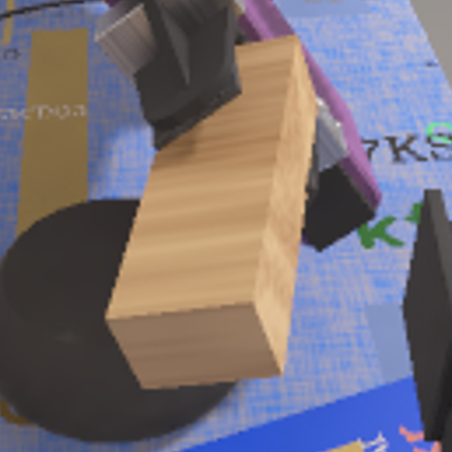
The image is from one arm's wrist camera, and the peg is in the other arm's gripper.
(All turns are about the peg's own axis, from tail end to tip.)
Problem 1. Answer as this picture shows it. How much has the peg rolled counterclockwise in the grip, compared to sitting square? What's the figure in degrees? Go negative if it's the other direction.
-19
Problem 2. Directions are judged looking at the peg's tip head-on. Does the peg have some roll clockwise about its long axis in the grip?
Yes
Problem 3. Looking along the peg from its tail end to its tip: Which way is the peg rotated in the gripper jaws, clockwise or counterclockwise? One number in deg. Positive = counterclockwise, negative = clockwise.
19
